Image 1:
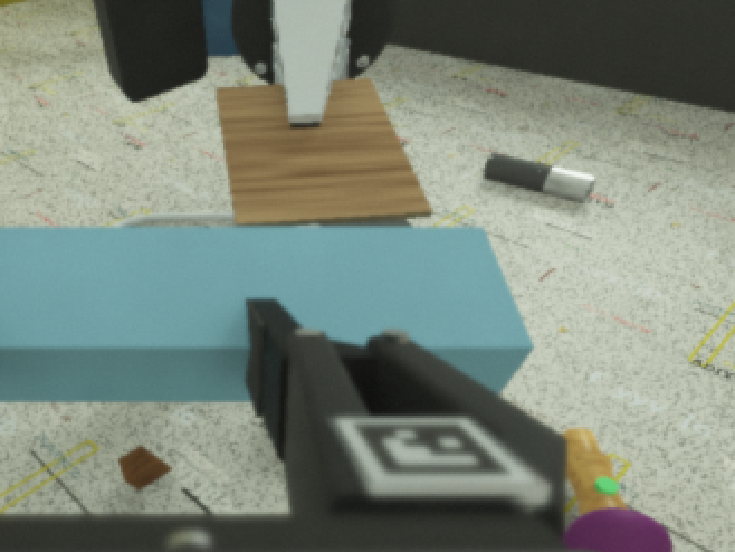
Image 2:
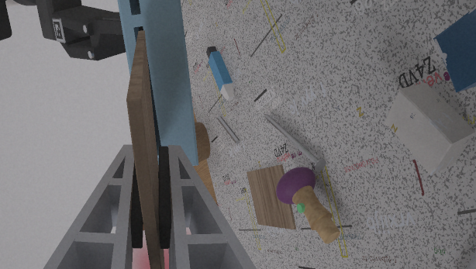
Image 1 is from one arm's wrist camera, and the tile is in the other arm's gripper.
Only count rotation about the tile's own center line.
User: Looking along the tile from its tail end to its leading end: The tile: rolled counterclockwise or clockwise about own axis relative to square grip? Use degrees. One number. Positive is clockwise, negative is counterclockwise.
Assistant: -6
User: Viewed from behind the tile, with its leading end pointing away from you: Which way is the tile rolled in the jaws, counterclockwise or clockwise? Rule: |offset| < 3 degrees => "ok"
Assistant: Counterclockwise
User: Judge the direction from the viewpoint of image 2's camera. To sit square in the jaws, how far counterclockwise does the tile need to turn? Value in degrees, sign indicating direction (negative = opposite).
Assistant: -6
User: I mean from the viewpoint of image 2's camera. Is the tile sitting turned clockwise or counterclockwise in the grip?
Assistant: Counterclockwise
